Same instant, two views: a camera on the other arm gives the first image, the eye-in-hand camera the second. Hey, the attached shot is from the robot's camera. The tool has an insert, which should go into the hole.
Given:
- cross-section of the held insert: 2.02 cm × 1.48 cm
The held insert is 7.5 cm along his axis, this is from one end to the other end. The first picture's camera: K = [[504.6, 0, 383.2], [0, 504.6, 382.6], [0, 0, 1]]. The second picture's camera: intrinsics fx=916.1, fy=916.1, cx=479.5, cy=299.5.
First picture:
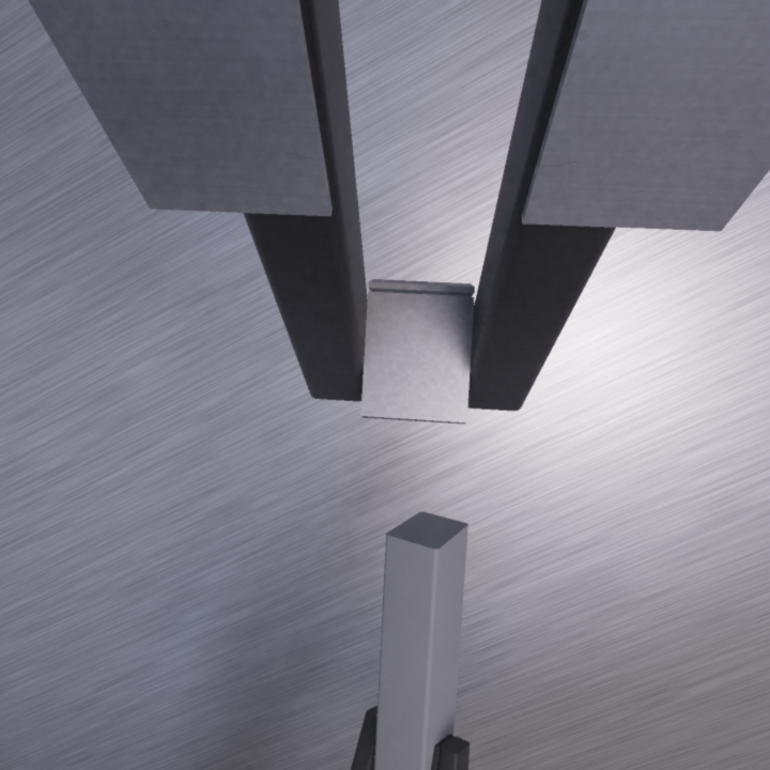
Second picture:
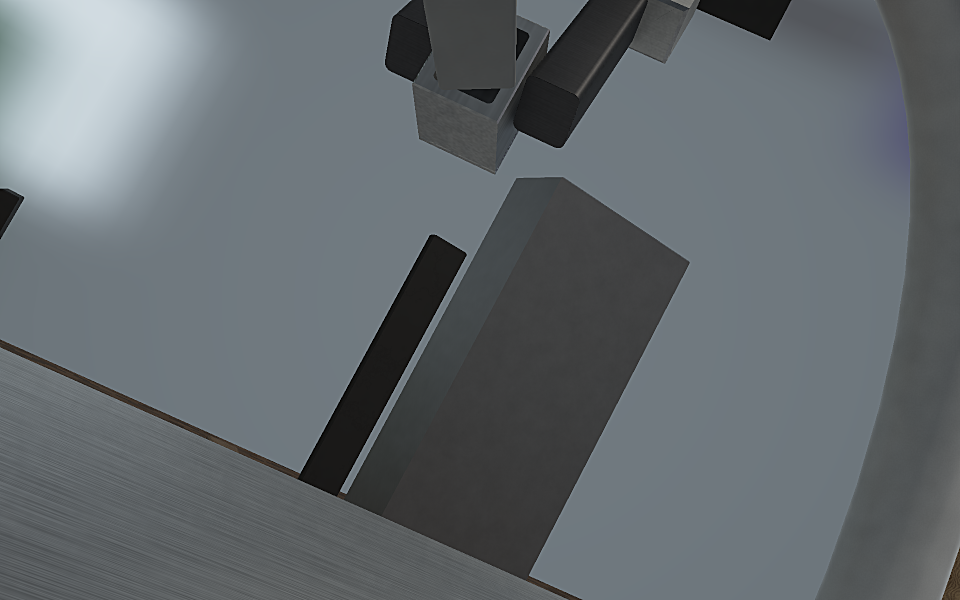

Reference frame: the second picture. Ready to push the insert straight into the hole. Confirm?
Not yet. Tilt the insert's back end 2 degrees right and 5 degrees away from the camera, pivoting on its tip. Roll it 28 degrees clockwise, as seen from its back end. Shift the insert 1 mm right and 15 mm away from the camera. Then push it straight in.
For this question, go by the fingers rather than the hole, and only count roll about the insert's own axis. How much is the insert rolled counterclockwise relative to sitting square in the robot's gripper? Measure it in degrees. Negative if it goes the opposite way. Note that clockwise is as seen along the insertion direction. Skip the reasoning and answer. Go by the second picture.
0
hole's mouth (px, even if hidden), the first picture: (413, 415)
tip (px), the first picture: (428, 528)
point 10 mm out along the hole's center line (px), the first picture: (411, 457)
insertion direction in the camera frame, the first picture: [0.06, -1.00, -0.03]
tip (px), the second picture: (476, 40)
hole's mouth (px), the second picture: (481, 55)
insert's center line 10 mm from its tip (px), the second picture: (474, 14)
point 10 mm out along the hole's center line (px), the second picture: (482, 31)
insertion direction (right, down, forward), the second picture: [-0.01, 0.28, 0.96]
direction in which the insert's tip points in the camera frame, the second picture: [0.03, 0.19, 0.98]
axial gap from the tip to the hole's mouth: 31 mm
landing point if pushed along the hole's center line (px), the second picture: (476, 115)
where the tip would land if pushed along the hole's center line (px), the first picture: (435, 412)
